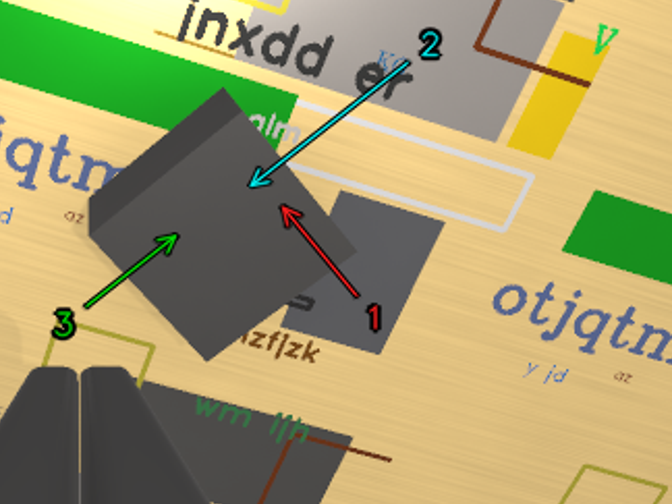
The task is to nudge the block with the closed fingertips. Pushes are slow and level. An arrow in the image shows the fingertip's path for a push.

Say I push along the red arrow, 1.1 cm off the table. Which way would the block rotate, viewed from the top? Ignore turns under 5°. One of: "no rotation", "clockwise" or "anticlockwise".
anticlockwise
